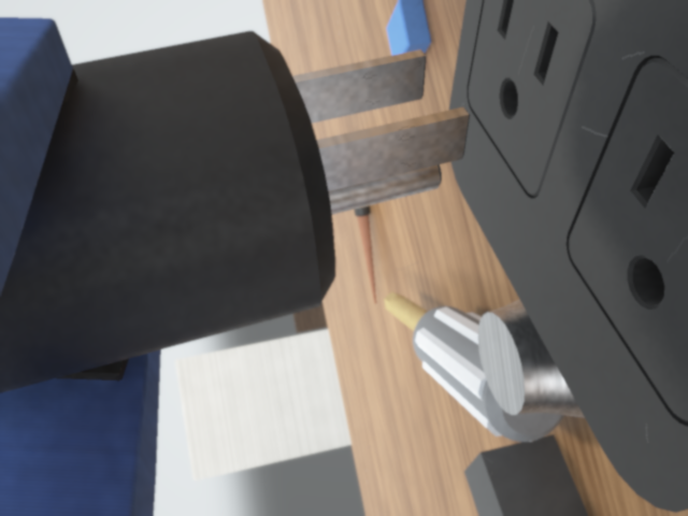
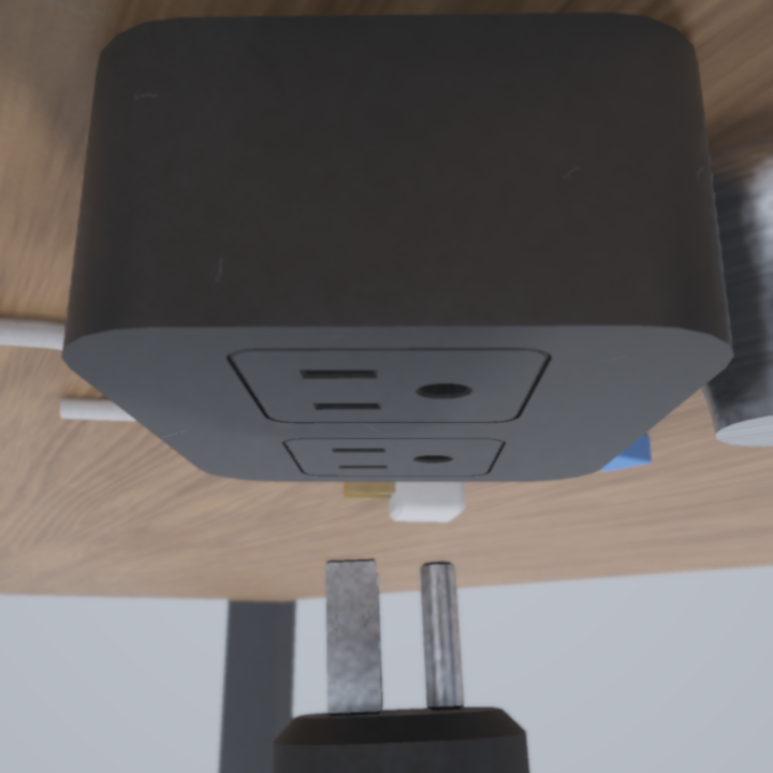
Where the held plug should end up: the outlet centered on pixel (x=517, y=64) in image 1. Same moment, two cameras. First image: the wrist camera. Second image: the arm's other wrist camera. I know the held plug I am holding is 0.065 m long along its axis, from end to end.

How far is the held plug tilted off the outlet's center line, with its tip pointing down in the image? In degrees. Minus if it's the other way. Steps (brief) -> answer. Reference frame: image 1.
Tip at (440, 136)
30 mm back along its center line: (207, 189)
If it were straight, that would be at (203, 172)
The difference has a component of 17.9 px down in the image
At about 8.44 px/mm, that's 17.9 / 8.44 = 2.1 mm
Its tail end leans asin(2.1 / 30) = 4° that way, so its tip points up in the image
=> -4
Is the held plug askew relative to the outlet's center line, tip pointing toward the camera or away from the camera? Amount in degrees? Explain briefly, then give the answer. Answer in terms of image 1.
Tip at (440, 136)
30 mm back along its center line: (207, 189)
If it were straight, that would be at (203, 172)
The difference has a component of 0.5 px toward the camera
At about 0.7 px/mm, that's 0.5 / 0.7 = 0.7 mm
Its tail end leans asin(0.7 / 30) = 1° that way, so its tip points away from the camera
=> Away, 1 degree
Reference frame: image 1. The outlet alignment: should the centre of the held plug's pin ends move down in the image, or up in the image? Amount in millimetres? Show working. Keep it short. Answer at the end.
Tip at (440, 136), outlet at (517, 64)
Gap along the axis ≈ 16.9 mm
Pushed straight in, it lands at (560, 117)
Its miss has a component of 59.1 px down in the image
Scale that way ≈ 7.37 px/mm
Offset = 59.1 / 7.37 = 8.0 mm
=> Up, 8.0 mm
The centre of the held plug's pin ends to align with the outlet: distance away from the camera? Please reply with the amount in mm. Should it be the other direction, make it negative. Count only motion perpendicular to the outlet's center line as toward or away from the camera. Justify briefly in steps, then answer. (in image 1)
Image 1: tip at (440, 136), outlet at (517, 64)
Image 2: tip at (392, 565), outlet at (394, 459)
Let g be the gap along the axis, d the offset away from image 1's camera, and s the offset downward in image 1
s ≈ 8.0 mm
In image 1 it looks 9.8 mm out along the axis: 0.89 g + 0.46 d - 0.02 s = 9.8
In image 2 it looks -0.2 mm across the axis (right is positive): 0.6 d + 0.8 s = -0.2
Solving: g = 16.9 mm, d = -11.0 mm
=> 11.0
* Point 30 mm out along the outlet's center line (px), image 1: (317, 91)
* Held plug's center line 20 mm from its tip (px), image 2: (399, 729)
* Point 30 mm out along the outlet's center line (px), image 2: (394, 665)
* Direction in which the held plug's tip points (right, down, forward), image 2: [-0.04, -0.94, 0.34]
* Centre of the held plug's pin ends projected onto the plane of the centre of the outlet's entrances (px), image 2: (392, 439)
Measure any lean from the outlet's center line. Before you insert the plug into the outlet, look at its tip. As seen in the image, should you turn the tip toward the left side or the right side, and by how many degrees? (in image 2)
The right side, 2 degrees
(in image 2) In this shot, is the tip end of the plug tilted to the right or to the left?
It's tilted to the left.
